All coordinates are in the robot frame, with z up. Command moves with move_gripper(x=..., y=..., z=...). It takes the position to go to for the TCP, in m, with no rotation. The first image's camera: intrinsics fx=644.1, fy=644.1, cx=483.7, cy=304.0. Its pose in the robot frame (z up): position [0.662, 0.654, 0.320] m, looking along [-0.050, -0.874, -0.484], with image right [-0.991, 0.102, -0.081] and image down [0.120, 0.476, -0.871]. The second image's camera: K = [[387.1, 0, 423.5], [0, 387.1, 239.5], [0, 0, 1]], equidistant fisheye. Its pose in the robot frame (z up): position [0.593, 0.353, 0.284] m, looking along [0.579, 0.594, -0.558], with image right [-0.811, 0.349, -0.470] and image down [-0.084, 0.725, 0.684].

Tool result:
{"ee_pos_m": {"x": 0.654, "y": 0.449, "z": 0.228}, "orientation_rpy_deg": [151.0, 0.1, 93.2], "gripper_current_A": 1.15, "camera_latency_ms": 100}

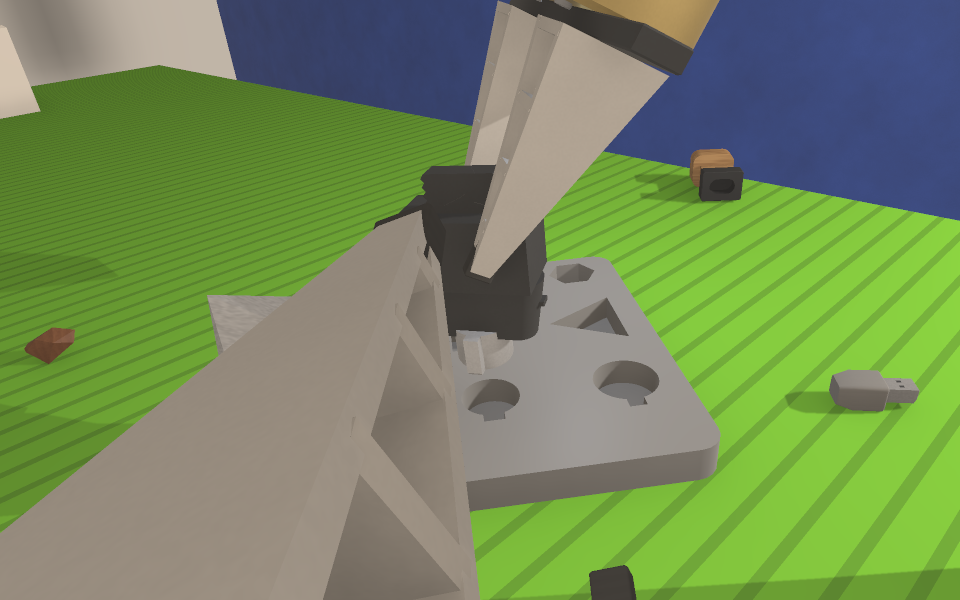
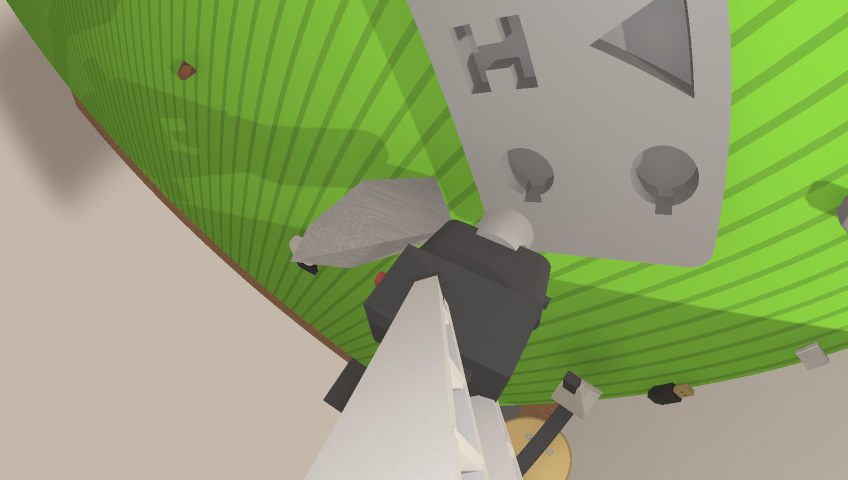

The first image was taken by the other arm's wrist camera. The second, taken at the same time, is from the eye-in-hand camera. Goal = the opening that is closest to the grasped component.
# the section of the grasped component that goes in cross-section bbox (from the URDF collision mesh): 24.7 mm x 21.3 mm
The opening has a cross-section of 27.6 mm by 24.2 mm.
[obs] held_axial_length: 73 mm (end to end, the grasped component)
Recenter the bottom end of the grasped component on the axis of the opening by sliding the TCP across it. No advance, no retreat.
move_gripper(x=0.653, y=0.442, z=0.228)

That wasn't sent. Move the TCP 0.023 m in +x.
move_gripper(x=0.677, y=0.449, z=0.228)

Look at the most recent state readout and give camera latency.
100 ms
